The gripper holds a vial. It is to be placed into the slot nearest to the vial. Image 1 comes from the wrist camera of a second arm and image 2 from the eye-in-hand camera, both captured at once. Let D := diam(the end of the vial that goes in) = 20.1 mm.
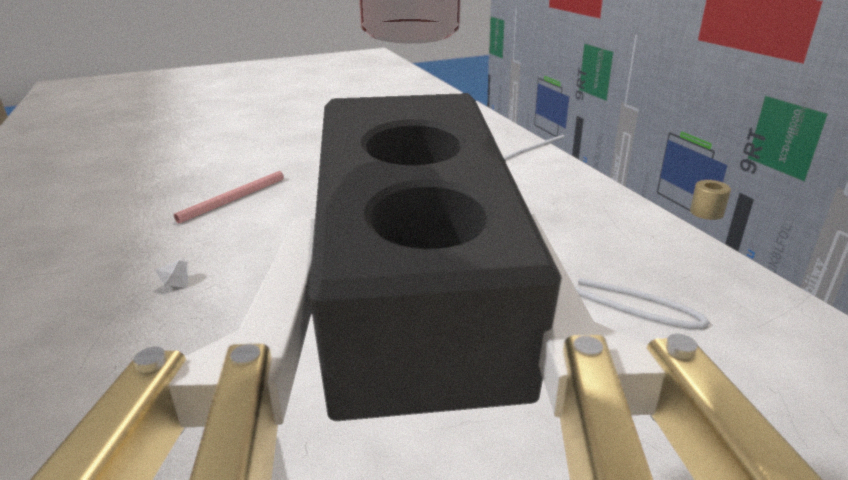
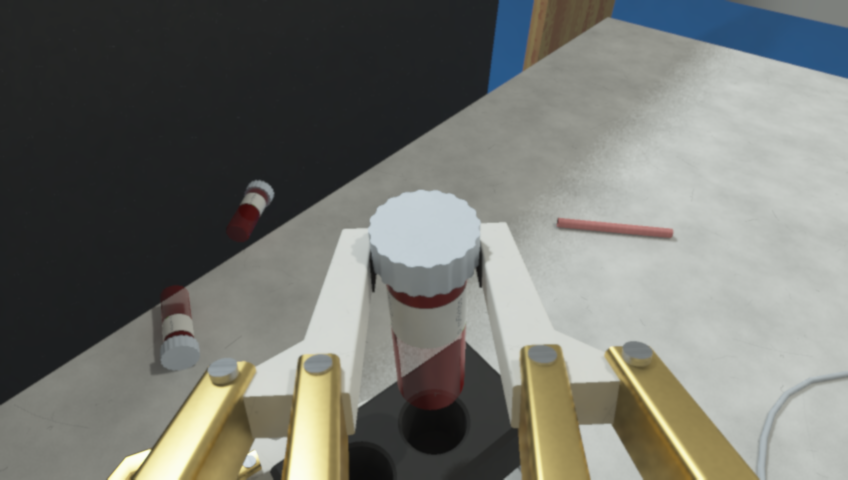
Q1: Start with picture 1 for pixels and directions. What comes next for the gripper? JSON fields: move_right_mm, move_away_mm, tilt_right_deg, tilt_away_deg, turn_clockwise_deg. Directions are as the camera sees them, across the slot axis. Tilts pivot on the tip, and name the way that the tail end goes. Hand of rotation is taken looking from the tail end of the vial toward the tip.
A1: {"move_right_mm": 0.4, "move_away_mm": 0.4, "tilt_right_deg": 0, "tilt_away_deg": 0, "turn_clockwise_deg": 0}
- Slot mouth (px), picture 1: (413, 140)
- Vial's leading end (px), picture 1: (410, 30)
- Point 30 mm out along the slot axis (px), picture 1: (411, 3)
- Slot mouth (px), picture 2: (434, 421)
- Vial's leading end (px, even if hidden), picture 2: (430, 381)
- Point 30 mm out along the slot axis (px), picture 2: (432, 371)
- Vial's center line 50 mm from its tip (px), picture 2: (426, 269)
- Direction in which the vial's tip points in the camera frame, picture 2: [0.03, 0.71, 0.70]
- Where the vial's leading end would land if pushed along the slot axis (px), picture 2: (432, 421)
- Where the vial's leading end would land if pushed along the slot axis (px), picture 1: (411, 141)
